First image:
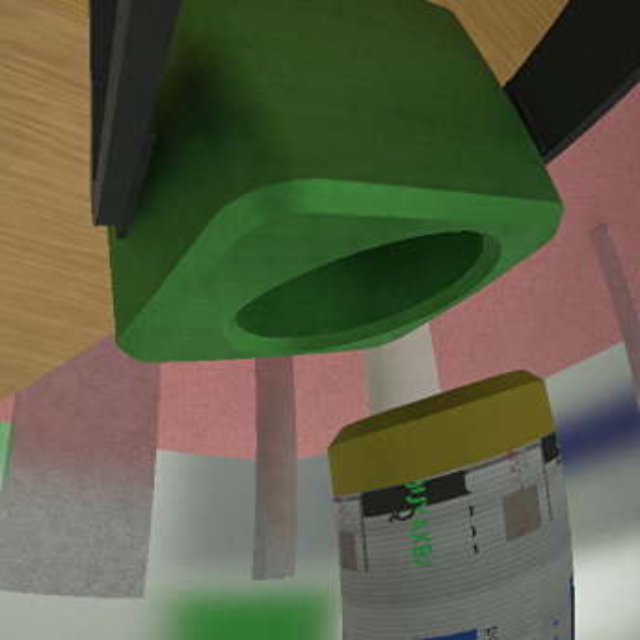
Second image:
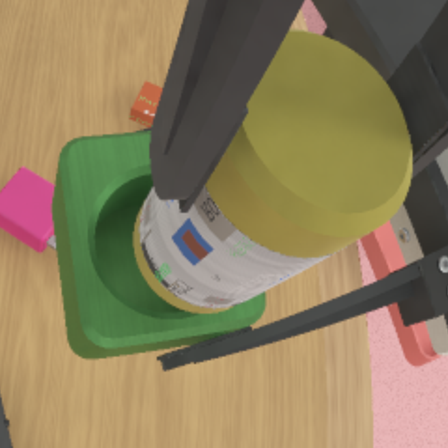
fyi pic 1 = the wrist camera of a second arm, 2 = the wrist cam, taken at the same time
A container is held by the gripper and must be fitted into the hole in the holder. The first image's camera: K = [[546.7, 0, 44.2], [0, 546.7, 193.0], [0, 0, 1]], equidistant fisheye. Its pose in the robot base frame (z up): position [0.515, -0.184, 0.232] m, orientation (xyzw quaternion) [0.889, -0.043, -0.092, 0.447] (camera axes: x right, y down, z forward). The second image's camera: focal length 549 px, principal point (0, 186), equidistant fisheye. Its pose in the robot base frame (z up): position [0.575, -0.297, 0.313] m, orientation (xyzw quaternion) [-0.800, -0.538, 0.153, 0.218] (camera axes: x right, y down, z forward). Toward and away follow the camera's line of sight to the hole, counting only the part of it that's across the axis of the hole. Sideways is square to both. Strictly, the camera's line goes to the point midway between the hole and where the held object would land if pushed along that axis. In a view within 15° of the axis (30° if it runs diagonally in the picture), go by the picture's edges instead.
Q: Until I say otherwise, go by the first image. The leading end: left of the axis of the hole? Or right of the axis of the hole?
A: right

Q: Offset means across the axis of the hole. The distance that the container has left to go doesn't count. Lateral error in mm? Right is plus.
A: 5.5 mm

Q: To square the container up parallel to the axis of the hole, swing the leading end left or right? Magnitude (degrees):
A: 0°

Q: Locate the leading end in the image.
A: (433, 404)

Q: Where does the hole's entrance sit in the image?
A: (366, 305)

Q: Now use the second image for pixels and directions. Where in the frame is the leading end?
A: (199, 245)

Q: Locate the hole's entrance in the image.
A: (168, 238)

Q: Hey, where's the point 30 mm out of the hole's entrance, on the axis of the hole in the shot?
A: (210, 187)

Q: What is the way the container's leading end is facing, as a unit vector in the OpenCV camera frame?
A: [0.03, 0.38, 0.93]

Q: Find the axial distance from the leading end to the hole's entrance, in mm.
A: 13.9 mm

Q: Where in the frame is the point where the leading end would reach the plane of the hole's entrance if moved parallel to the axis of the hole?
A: (180, 263)

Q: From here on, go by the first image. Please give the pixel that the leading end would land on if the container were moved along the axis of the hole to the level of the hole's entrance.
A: (408, 298)
